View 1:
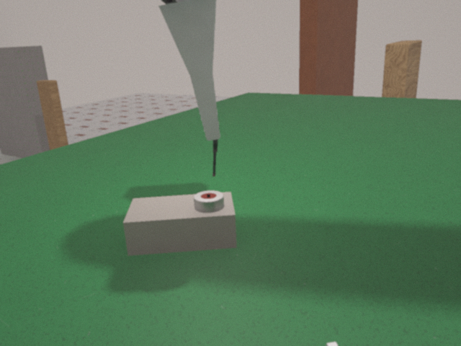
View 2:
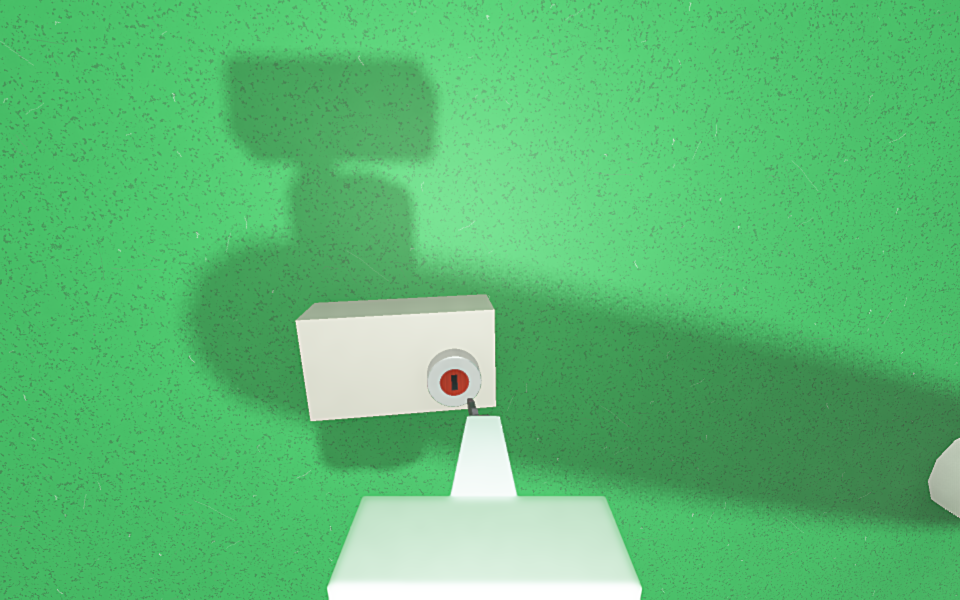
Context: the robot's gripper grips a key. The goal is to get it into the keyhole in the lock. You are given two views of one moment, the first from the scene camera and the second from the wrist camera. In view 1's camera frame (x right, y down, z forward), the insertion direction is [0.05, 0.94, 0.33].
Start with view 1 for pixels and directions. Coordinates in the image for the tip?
(213, 176)
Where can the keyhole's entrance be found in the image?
(208, 195)
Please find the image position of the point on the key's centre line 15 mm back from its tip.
(214, 157)
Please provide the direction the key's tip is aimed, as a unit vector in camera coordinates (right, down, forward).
[-0.04, 0.92, 0.38]
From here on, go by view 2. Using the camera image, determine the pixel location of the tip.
(469, 400)
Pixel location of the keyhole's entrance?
(454, 382)
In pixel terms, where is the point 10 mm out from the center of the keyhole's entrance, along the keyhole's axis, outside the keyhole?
(455, 393)
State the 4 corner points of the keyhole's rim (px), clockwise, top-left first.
(450, 374), (457, 374), (458, 390), (451, 390)
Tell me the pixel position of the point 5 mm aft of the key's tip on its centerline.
(472, 407)
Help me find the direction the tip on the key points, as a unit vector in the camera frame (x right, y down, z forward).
[-0.20, -0.31, 0.93]
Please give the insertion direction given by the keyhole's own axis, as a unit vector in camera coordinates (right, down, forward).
[-0.11, -0.25, 0.96]
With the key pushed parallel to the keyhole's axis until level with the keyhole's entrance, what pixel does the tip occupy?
(466, 381)
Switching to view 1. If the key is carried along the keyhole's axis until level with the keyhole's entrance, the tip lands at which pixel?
(215, 195)
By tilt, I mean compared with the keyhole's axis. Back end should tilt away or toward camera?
away
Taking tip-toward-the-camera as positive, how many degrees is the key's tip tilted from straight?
-4 degrees
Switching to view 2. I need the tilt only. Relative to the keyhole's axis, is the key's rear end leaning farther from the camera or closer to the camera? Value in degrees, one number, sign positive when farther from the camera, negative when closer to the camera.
4
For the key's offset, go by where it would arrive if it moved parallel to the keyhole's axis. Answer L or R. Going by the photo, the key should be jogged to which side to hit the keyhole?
L
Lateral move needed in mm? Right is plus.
-5.1 mm
